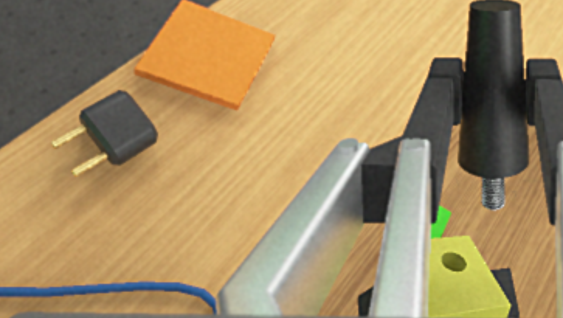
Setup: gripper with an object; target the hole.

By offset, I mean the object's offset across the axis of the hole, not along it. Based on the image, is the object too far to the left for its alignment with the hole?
No

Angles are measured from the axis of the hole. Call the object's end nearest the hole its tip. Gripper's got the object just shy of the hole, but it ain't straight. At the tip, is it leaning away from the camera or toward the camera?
Away

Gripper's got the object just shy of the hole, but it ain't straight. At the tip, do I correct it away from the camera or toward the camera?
Toward

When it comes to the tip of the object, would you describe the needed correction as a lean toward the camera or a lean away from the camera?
Toward

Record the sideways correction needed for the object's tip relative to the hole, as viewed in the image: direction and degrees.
Left, 16°

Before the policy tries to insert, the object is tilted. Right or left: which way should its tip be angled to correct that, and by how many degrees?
Left, 16 degrees

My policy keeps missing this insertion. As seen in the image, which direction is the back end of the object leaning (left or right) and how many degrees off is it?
Left, 16 degrees

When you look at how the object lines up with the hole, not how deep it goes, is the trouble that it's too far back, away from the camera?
Yes

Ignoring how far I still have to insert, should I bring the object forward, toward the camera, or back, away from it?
I should bring it forward.

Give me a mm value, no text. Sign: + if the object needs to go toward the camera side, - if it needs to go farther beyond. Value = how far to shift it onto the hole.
2
